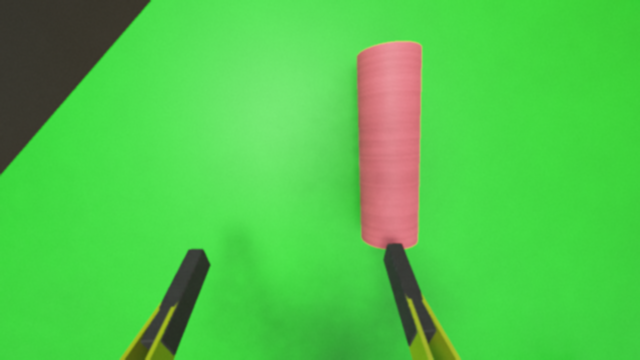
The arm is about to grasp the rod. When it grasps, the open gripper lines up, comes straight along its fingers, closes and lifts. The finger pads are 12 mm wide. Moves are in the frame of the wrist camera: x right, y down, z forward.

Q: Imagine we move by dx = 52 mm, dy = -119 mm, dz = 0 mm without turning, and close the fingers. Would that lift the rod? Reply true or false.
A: false
